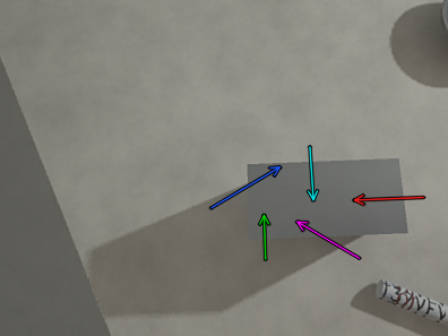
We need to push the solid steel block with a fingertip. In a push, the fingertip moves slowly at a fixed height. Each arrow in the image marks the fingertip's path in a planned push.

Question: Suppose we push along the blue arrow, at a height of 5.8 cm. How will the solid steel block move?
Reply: It slides, and turns clockwise by about 15° (seen from above).
